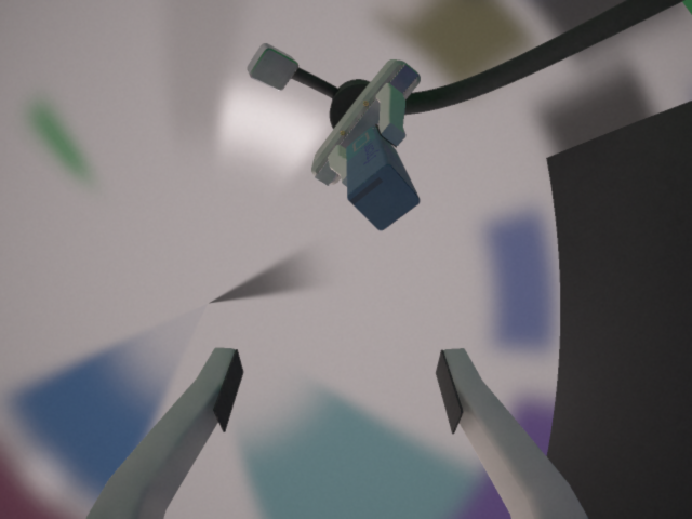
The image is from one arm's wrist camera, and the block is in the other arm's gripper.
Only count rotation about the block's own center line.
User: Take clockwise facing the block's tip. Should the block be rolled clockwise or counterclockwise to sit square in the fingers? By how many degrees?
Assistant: Counterclockwise, 11 deg
